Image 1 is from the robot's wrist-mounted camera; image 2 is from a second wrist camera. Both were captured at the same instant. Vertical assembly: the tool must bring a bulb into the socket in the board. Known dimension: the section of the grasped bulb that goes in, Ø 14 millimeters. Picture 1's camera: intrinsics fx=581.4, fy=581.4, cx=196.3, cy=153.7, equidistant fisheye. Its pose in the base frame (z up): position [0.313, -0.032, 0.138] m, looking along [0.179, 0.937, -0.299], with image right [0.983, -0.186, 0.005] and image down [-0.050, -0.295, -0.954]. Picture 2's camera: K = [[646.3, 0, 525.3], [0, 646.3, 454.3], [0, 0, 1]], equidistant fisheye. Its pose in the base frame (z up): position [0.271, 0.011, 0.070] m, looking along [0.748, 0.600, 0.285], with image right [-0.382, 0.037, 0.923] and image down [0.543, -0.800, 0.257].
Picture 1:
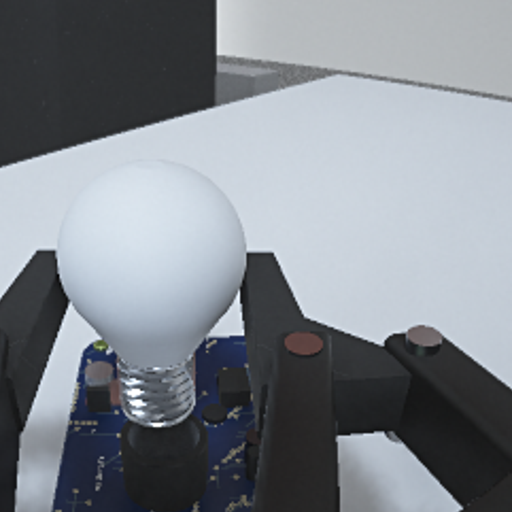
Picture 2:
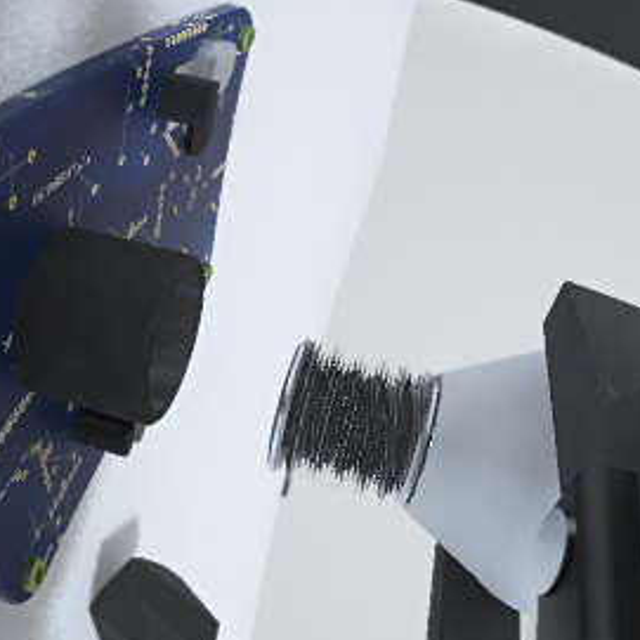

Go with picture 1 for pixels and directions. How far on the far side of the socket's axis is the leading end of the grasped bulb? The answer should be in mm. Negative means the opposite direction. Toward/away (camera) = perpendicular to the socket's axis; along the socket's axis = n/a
-5.2
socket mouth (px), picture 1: (163, 435)
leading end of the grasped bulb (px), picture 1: (158, 403)
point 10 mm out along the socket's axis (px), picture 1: (162, 400)
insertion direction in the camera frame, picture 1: [-0.01, 0.95, 0.30]
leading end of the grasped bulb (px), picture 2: (284, 403)
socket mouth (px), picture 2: (175, 341)
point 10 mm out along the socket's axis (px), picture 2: (263, 366)
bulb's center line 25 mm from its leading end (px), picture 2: (524, 468)
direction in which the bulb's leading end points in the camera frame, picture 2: [-0.93, -0.25, -0.28]
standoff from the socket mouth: 13.7 mm
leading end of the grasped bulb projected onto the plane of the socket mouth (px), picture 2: (156, 367)
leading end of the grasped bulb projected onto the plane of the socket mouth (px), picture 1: (160, 453)
